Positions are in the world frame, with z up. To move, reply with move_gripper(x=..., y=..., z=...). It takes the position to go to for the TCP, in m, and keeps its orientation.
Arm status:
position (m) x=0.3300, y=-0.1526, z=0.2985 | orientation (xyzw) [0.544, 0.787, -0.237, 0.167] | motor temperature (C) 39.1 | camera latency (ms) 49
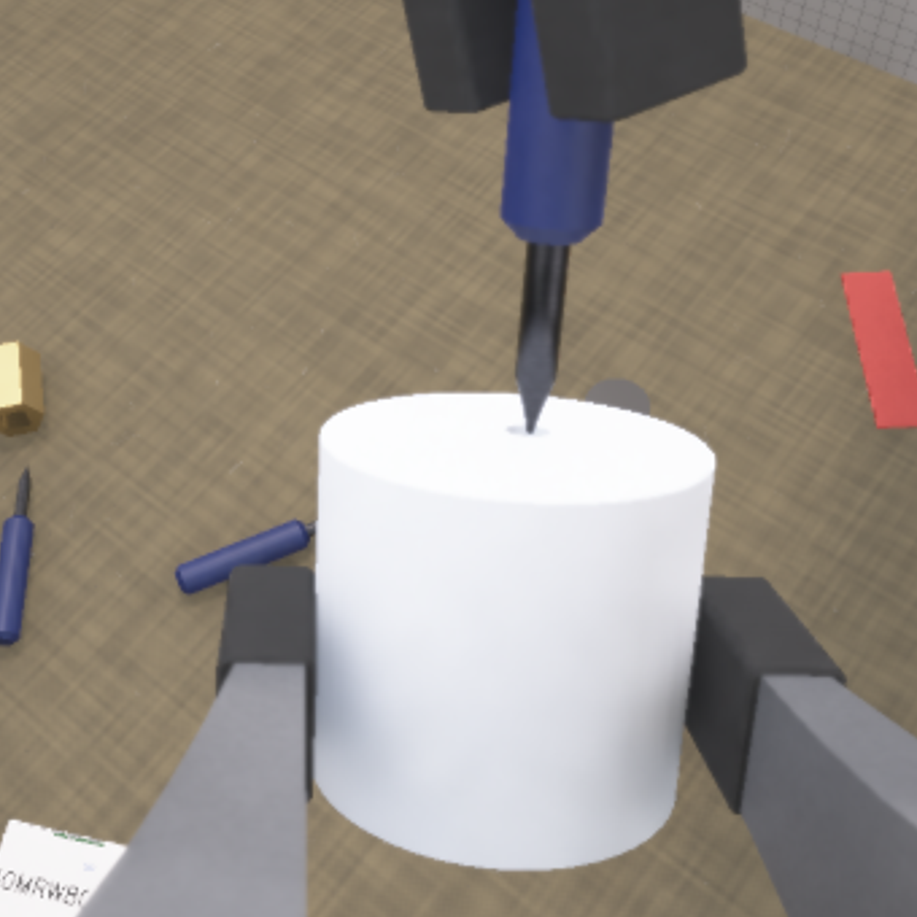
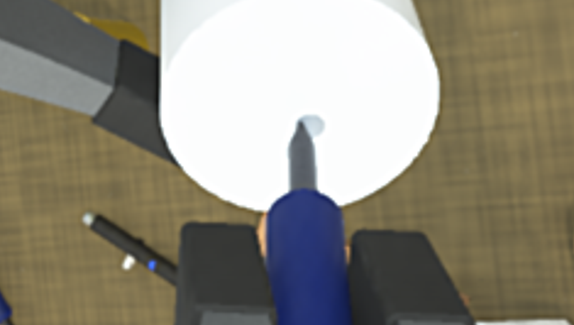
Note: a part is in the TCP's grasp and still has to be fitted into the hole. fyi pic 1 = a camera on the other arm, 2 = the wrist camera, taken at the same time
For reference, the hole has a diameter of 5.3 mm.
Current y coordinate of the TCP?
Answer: -0.1526

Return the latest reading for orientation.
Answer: [0.544, 0.787, -0.237, 0.167]
